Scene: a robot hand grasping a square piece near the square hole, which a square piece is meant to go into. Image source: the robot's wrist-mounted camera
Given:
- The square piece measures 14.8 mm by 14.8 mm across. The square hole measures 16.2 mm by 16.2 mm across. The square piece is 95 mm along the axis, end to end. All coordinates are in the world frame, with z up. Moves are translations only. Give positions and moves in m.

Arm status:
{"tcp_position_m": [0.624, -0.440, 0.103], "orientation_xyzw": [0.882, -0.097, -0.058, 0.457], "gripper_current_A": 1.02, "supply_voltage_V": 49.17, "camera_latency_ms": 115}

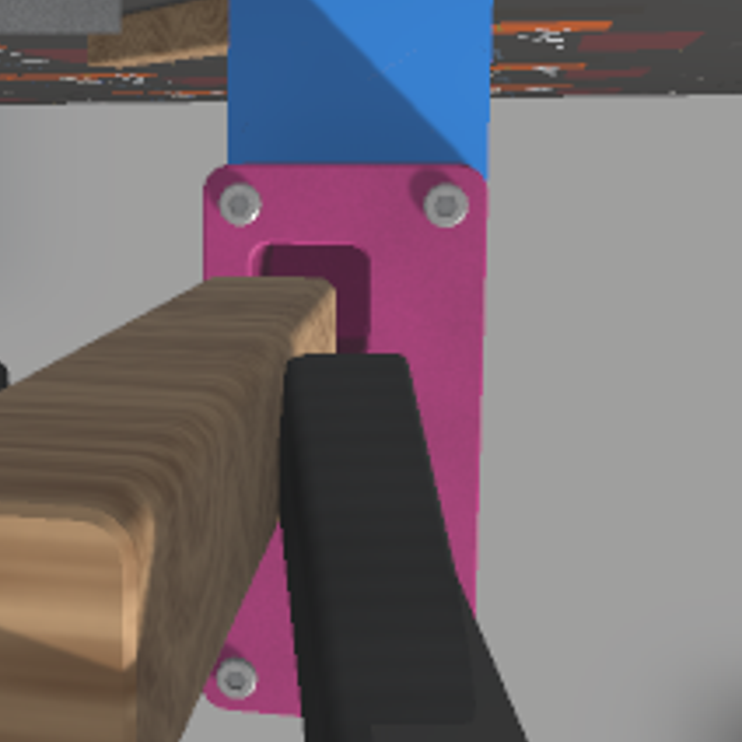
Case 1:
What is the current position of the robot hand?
[0.624, -0.440, 0.103]
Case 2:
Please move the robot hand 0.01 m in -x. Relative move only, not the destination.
[-0.010, 0.000, 0.000]
